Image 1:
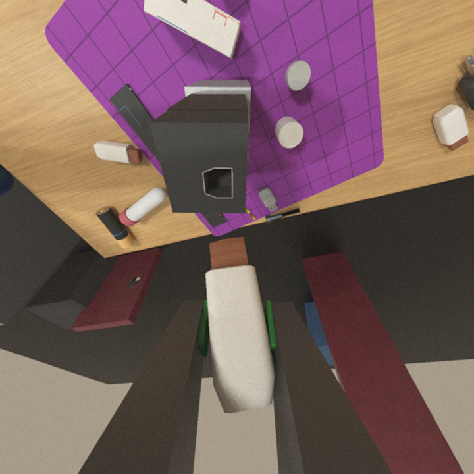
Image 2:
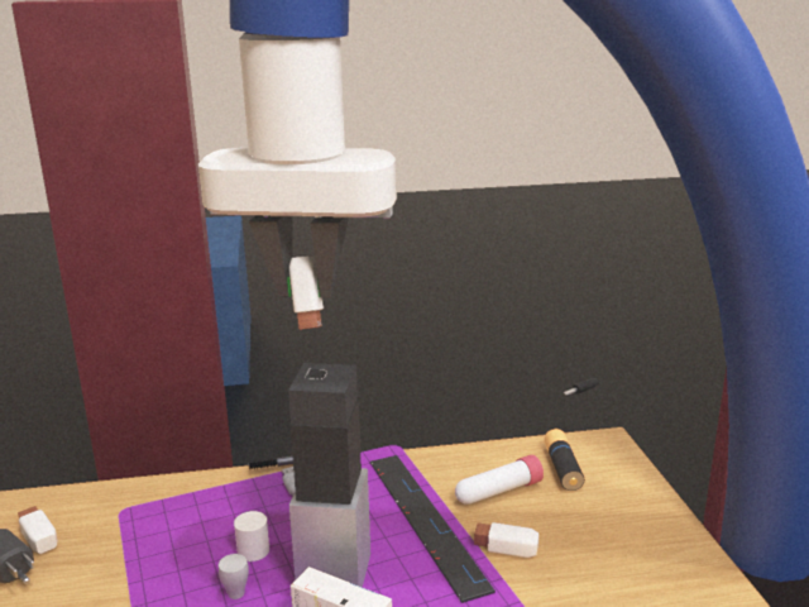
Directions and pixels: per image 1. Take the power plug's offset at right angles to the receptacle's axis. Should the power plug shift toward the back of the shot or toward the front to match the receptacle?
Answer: Toward the front

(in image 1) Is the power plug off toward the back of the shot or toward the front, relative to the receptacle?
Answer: Toward the back

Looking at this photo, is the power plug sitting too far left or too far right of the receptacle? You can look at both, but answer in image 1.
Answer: It's sitting too far right.

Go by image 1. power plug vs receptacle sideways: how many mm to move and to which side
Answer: 7 mm, left

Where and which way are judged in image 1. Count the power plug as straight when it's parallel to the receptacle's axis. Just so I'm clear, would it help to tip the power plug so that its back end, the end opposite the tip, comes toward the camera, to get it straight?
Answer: Yes

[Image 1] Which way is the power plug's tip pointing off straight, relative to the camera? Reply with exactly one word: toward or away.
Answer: toward

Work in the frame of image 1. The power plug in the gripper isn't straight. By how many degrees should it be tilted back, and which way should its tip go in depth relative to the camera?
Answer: 18.8°, tip away from the camera

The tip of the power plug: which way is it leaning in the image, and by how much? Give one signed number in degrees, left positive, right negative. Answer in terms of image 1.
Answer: 11.5°

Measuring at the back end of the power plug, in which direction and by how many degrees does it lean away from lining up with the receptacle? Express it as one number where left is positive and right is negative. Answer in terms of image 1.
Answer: -11.5°
